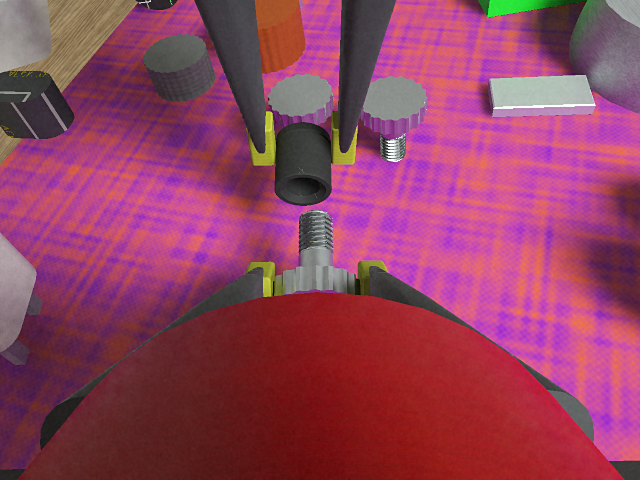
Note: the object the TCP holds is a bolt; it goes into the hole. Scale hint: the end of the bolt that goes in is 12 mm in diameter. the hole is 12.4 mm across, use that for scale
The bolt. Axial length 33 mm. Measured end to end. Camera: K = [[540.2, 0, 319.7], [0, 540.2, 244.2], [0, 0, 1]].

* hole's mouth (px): (303, 190)
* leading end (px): (315, 218)
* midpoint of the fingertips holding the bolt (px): (316, 274)
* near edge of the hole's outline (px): (302, 180)
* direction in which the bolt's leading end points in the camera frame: [-0.01, -0.88, 0.48]
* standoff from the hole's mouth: 12 mm
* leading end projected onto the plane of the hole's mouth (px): (315, 190)
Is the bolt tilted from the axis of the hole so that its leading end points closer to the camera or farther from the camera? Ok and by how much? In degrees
0°
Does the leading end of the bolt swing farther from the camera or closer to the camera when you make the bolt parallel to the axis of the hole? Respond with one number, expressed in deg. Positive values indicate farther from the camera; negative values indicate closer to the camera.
0
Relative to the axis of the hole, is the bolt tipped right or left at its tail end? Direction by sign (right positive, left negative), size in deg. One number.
0
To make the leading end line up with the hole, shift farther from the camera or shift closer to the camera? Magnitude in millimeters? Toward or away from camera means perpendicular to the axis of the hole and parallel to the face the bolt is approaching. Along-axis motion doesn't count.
0 mm
